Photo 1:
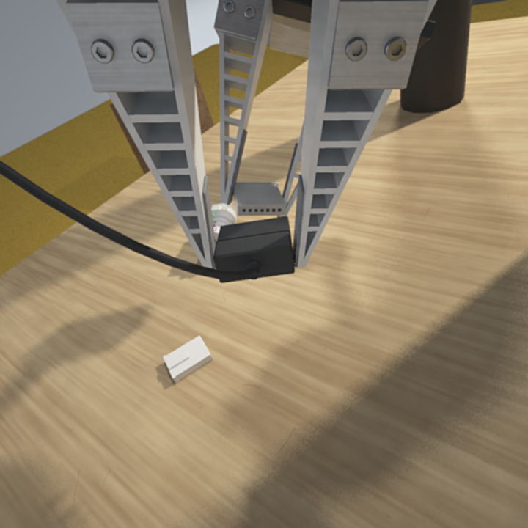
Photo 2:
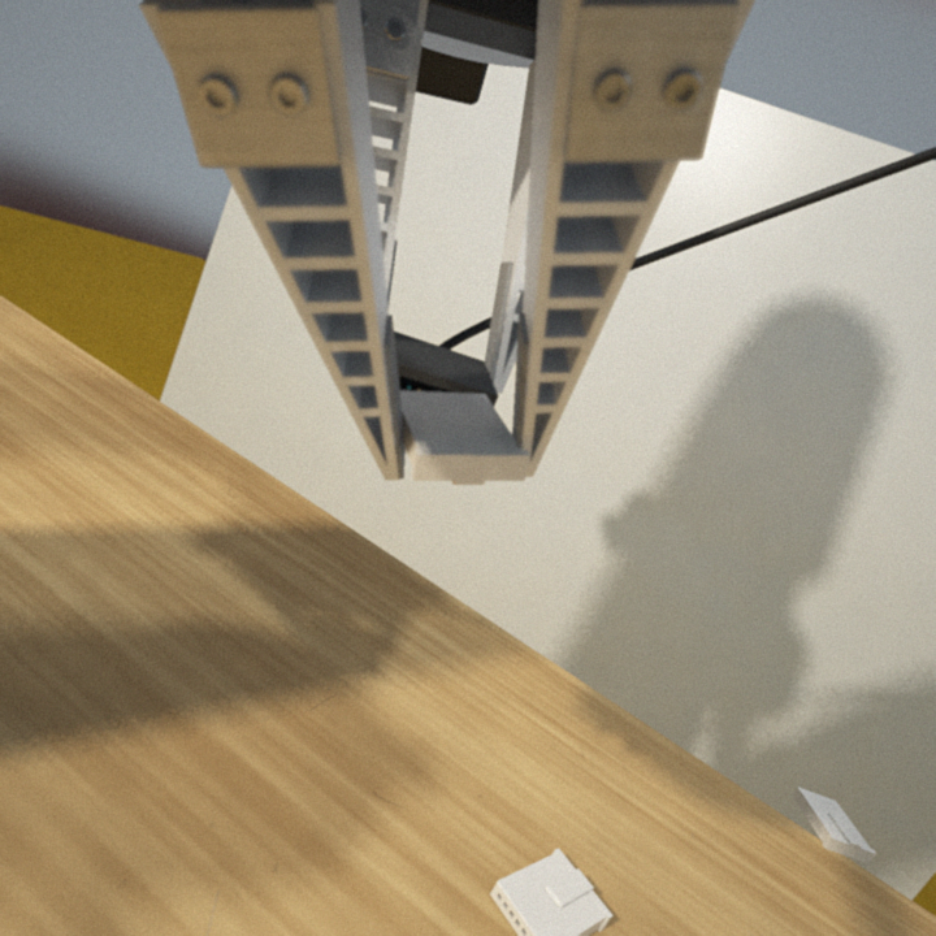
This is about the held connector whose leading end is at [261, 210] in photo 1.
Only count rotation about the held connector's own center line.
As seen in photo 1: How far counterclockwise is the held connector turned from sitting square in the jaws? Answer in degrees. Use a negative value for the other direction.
10
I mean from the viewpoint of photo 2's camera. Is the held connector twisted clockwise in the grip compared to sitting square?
yes
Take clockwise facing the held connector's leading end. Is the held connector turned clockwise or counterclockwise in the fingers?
counterclockwise
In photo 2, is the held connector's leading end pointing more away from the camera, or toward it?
away
